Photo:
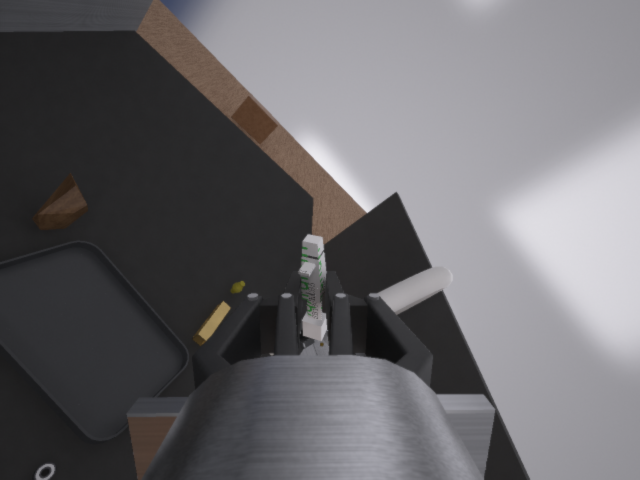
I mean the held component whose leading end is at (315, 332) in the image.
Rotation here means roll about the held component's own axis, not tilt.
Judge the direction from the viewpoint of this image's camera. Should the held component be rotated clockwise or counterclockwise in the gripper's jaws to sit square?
Counterclockwise
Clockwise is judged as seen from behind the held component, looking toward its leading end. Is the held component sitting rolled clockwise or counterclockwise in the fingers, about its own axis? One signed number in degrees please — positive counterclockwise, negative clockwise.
-22
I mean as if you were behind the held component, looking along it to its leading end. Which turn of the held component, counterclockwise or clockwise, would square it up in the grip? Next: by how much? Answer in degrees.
22° counterclockwise
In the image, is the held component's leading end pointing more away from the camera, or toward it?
Away
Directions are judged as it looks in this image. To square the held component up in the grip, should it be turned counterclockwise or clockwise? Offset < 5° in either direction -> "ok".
Counterclockwise
